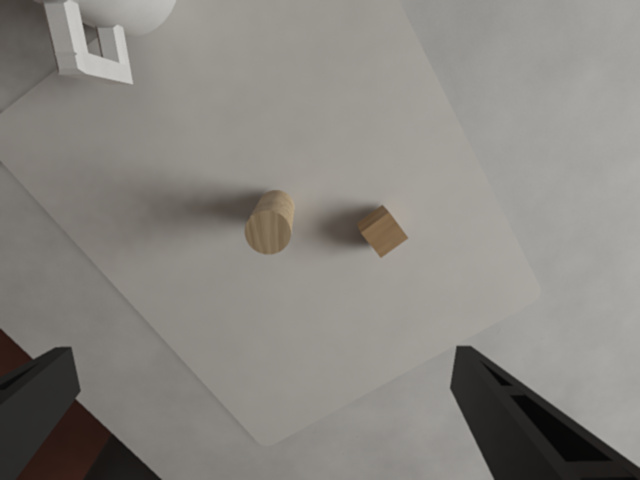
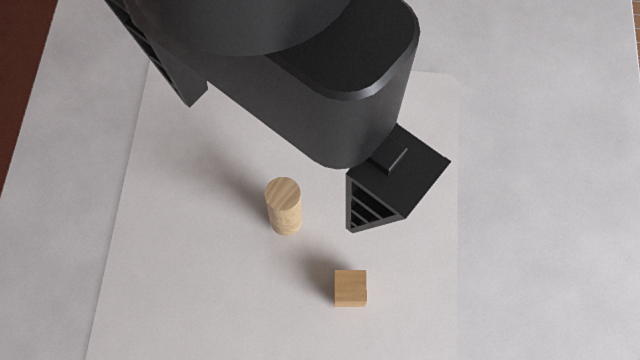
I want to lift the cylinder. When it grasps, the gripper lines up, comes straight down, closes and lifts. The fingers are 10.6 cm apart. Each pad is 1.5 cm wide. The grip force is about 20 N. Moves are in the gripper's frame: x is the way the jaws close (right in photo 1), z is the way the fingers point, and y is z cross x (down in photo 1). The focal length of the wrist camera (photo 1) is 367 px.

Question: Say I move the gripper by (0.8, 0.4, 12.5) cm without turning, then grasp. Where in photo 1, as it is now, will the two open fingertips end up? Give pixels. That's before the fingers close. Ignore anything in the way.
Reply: (212, 243) and (386, 244)

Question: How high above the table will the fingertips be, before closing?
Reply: 3.2 cm

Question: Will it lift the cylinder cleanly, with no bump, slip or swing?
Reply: No.

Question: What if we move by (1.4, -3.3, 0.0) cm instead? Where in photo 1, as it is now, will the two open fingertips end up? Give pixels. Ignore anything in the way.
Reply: (110, 258) and (521, 260)

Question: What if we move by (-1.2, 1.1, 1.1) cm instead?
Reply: (62, 377) and (397, 375)

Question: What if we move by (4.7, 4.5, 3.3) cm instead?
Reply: (264, 409) and (519, 406)

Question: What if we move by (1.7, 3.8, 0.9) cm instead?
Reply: (164, 448) and (476, 444)

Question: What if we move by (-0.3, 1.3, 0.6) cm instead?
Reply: (86, 392) and (430, 389)

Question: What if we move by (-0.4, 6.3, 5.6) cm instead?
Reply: (162, 406) and (383, 404)

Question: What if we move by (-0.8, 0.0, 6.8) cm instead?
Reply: (146, 273) and (378, 274)
